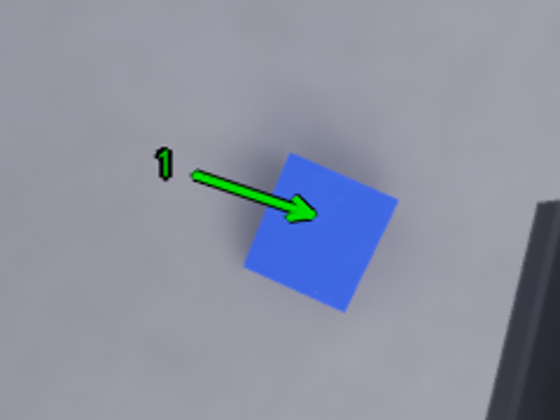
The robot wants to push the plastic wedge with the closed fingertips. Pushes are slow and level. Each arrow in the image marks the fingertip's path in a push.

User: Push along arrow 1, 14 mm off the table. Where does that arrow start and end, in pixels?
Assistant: From (195, 175) to (310, 214)

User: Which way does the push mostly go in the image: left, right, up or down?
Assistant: right

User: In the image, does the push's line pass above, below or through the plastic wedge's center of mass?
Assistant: Through it

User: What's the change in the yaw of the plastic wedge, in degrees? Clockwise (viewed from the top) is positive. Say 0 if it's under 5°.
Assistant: 0
